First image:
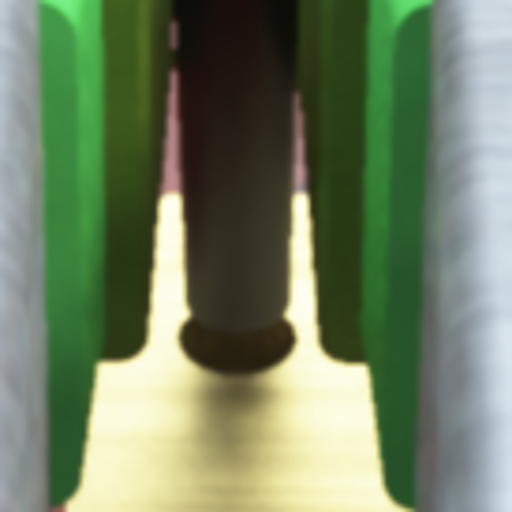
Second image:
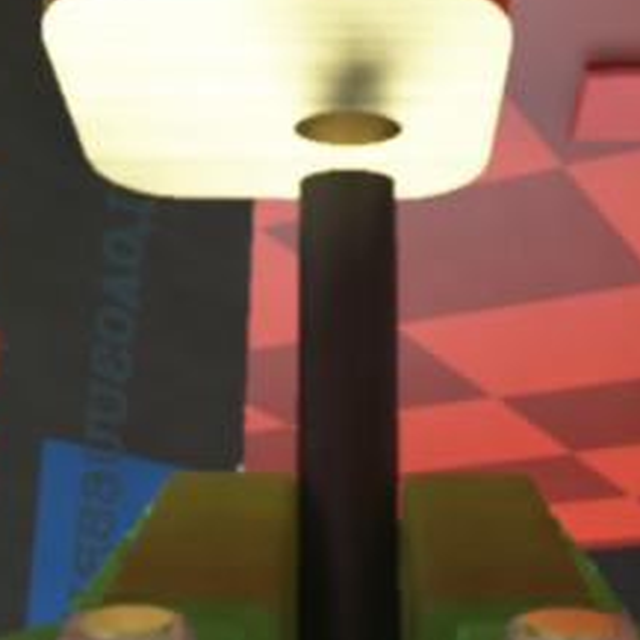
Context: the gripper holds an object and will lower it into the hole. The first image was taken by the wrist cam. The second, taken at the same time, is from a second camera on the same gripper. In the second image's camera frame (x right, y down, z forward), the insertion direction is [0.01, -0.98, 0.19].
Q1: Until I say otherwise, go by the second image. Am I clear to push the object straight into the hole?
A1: Yes. It's lined up and straight, so slide it straight in.
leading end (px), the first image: x=237, y=299
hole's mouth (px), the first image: x=237, y=337
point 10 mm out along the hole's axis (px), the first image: x=238, y=259
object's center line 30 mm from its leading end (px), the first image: x=236, y=28
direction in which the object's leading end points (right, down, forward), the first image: [0.01, 0.74, 0.67]
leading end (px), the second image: x=347, y=182
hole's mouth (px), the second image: x=347, y=129
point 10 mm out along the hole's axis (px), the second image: x=347, y=243
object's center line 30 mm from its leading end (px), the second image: x=348, y=537
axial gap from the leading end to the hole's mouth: 0.5 cm
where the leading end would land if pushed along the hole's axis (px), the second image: x=347, y=130
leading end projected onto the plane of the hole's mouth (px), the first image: x=237, y=334

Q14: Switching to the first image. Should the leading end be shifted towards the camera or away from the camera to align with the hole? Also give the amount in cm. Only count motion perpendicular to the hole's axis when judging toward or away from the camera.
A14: 0.0 cm

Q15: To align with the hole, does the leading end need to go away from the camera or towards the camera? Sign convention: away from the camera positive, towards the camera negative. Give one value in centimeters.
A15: 0.0
